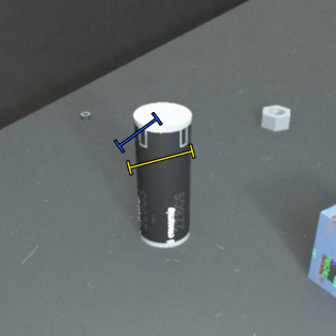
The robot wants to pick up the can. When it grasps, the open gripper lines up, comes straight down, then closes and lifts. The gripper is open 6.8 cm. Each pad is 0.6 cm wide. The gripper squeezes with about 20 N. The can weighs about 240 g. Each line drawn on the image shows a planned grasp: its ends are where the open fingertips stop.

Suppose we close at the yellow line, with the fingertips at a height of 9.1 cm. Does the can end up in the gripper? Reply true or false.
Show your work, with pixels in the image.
Open fingertips: (129, 167) and (192, 151)
Way in: clear.
The fingers overlap it by 4.3 cm from their tips.
Width at the pads: 5.2 cm
Once gripped, the pads press on it about 5° from head-on.
Weight: about 240 g
Center of mass: (163, 177), 0.4 cm horizontally from the middle of where it's gripped
The pads can hold that.
Answer: true
